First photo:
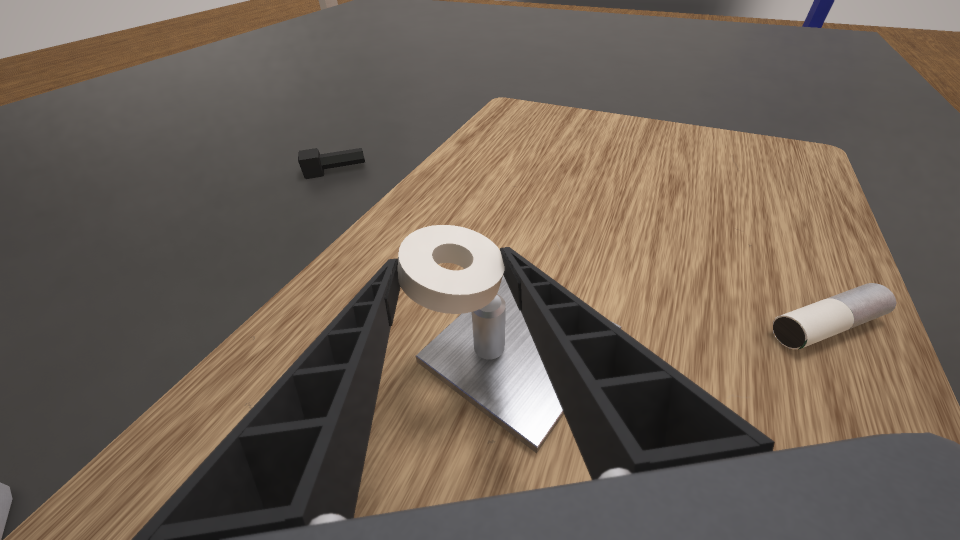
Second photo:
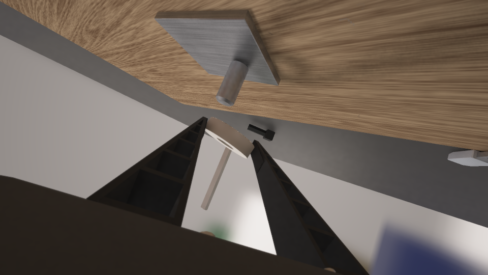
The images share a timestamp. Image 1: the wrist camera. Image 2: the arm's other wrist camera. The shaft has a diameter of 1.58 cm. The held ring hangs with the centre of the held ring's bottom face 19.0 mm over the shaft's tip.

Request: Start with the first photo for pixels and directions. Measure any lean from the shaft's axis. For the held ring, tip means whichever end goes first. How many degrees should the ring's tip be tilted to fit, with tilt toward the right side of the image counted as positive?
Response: 12°

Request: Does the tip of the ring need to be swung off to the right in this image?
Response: Yes.

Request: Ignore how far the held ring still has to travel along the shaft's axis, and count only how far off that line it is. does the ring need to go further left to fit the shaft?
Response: no

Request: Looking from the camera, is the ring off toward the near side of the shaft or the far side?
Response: Near side

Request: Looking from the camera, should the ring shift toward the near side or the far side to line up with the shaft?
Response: Far side
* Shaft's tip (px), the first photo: [488, 302]
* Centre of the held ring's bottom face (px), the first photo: [449, 275]
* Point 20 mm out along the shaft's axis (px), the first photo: [487, 270]
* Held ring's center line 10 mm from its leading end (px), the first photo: [452, 257]
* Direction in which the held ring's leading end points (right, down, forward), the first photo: [-0.19, 0.75, 0.64]
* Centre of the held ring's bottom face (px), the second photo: [232, 132]
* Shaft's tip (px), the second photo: [223, 103]
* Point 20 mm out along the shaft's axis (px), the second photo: [213, 125]
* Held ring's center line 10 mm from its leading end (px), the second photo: [225, 143]
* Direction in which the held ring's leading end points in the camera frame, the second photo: [0.55, -0.81, 0.18]
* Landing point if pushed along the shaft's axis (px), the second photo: [241, 111]
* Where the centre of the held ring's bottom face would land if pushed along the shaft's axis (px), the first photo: [452, 306]
